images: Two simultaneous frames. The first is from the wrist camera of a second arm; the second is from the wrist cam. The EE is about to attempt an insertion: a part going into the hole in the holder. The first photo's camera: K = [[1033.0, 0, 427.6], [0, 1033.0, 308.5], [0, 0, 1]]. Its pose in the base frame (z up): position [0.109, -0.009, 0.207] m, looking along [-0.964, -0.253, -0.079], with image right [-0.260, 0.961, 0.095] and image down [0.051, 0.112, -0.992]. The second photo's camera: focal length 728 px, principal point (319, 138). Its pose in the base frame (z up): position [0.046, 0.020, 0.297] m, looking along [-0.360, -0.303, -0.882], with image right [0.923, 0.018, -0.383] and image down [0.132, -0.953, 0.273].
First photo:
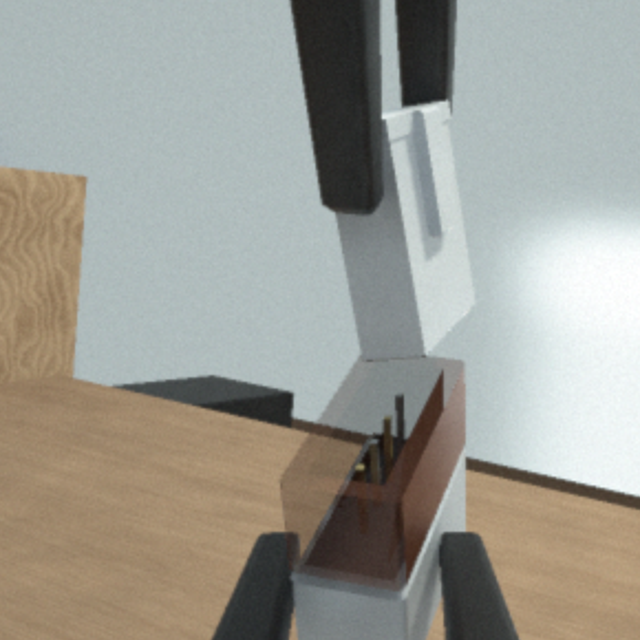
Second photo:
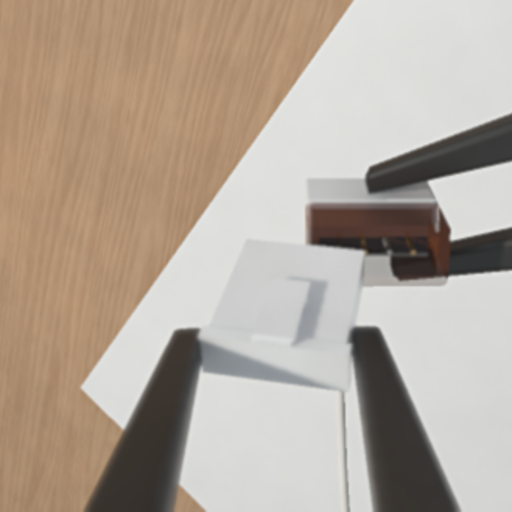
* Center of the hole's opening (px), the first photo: (380, 416)
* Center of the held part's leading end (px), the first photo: (423, 331)
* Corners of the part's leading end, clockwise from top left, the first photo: (362, 362), (420, 309), (475, 305), (426, 358)
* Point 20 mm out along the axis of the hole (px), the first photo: (369, 230)
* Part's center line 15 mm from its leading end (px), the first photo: (400, 194)
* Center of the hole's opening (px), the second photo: (378, 256)
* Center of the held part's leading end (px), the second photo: (305, 259)
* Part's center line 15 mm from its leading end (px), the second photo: (286, 322)
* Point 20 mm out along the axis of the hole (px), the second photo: (394, 319)
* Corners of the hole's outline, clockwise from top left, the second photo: (318, 237), (438, 236), (436, 275), (318, 276)
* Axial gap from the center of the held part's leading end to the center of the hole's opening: 3 mm
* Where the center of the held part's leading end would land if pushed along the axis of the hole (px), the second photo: (305, 252)
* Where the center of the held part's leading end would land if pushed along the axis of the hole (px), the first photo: (424, 354)
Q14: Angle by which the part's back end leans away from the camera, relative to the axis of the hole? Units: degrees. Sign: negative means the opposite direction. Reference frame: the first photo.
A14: 15
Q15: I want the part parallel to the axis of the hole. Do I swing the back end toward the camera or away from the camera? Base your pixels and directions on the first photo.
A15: Toward
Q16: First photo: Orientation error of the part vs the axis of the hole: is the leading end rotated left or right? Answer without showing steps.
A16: Right
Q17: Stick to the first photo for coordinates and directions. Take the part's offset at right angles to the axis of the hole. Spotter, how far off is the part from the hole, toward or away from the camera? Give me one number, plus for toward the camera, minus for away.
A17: -12 mm
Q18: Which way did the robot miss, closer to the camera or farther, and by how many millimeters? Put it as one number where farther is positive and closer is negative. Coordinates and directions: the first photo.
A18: +12 mm
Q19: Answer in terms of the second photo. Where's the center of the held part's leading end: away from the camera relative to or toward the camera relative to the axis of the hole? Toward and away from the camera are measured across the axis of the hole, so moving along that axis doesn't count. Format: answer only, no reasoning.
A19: Toward
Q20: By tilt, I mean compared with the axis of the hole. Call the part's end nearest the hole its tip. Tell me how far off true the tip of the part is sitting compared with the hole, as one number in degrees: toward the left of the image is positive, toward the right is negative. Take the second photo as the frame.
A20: -14°
